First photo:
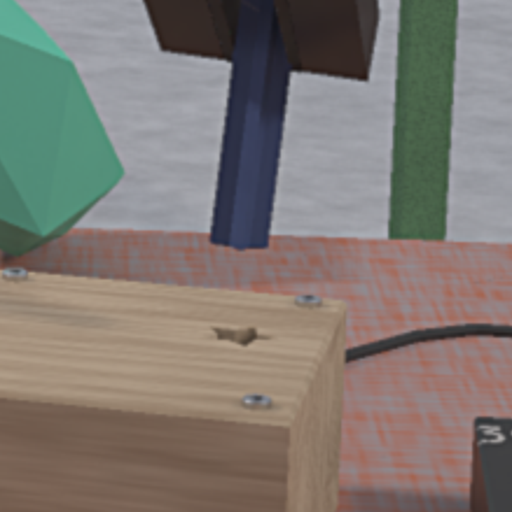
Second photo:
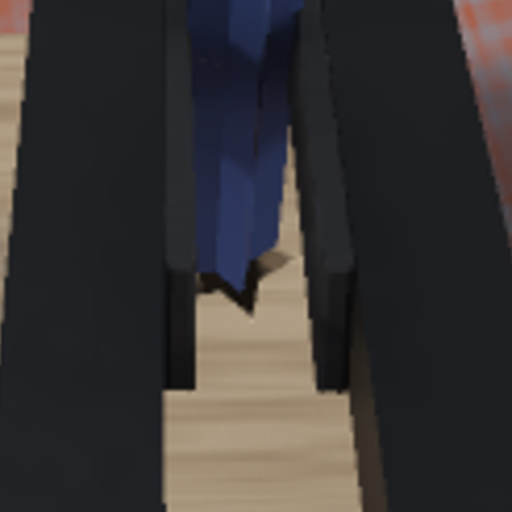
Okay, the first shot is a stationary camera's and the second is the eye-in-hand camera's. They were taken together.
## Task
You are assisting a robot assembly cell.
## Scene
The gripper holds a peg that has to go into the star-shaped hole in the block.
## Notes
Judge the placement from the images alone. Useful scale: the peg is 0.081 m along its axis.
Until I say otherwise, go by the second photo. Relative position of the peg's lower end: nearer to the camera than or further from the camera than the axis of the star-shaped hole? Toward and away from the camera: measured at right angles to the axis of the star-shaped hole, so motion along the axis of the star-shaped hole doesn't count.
Nearer

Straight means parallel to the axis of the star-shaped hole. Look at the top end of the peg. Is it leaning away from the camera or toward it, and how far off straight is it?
Away from the camera, 2 degrees

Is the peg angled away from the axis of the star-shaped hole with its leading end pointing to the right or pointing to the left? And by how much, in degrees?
Left, 5°

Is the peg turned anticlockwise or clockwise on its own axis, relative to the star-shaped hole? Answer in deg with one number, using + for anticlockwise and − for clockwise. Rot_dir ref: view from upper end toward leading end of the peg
0
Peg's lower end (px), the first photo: (236, 244)
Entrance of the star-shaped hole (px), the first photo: (238, 334)
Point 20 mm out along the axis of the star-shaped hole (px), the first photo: (243, 207)
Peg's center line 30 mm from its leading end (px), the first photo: (261, 49)
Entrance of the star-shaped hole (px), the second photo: (231, 259)
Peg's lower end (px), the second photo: (223, 247)
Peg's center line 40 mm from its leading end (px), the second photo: (238, 9)
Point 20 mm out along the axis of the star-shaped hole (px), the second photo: (220, 169)
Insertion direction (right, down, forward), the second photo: [0.12, 0.58, 0.81]
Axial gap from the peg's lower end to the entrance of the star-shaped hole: 15 mm
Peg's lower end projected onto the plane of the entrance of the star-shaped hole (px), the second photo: (232, 313)
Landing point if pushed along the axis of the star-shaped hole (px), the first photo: (232, 344)
